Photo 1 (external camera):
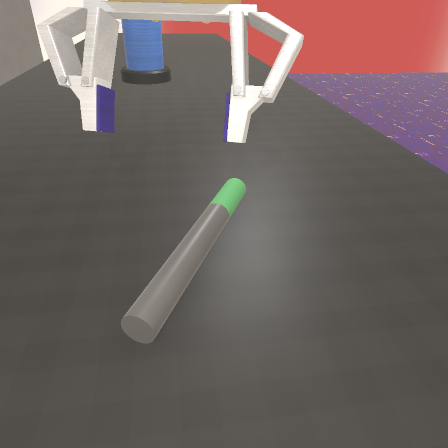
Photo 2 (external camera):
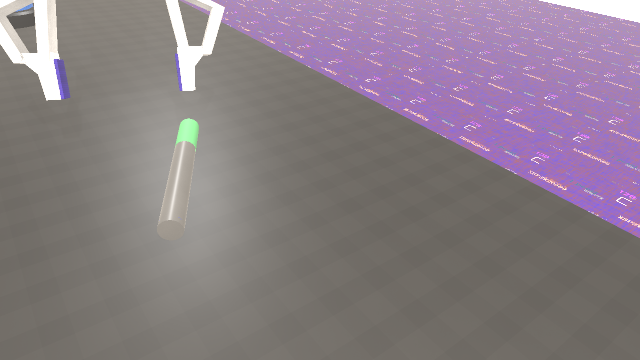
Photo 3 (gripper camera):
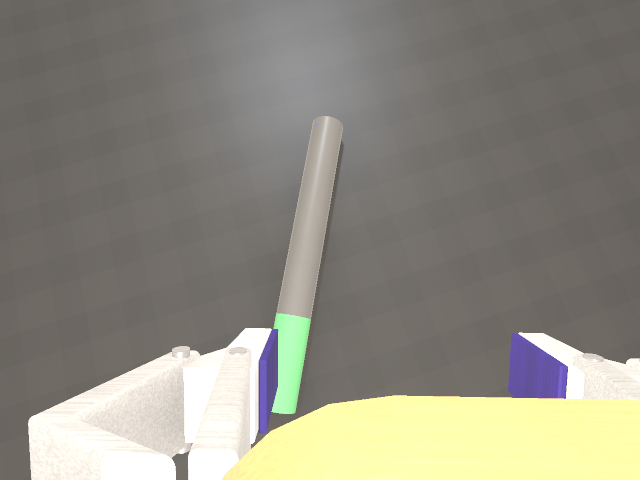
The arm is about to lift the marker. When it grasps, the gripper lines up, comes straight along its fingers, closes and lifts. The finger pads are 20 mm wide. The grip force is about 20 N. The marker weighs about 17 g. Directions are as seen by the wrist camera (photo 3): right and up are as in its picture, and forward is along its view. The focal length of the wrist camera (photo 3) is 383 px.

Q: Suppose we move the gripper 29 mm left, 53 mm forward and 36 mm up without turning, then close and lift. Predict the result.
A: It's held firmly, and lifts cleanly.
